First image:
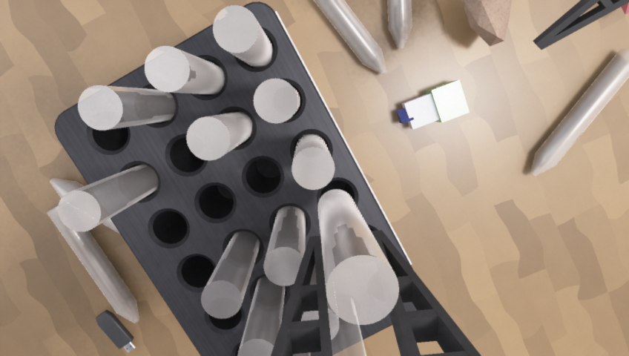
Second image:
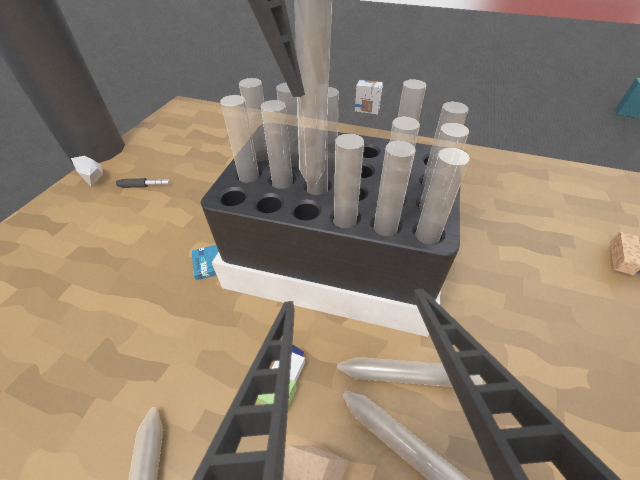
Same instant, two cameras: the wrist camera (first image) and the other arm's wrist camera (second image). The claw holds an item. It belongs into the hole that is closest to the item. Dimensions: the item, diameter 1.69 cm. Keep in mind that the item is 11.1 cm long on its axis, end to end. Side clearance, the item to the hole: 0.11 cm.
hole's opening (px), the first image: (337, 198)
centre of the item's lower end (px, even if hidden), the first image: (334, 201)
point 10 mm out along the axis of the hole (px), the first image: (339, 202)
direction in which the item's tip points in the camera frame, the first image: [-0.01, -0.12, 0.99]
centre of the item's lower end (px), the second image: (311, 185)
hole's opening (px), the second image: (306, 209)
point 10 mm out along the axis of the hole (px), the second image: (305, 199)
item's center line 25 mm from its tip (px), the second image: (312, 155)
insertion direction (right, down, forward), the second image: [0.00, 0.66, 0.75]
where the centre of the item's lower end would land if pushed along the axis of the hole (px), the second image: (312, 209)
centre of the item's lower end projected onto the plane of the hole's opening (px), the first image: (331, 191)

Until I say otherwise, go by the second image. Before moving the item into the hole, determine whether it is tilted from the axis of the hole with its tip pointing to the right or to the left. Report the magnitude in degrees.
left, 2.2°

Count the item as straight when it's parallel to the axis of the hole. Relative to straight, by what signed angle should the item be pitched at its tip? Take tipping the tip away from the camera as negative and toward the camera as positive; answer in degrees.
+1.9°

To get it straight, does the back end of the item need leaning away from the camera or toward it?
Away from the camera

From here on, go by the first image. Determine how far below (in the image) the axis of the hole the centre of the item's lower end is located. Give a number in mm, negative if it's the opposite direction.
-4
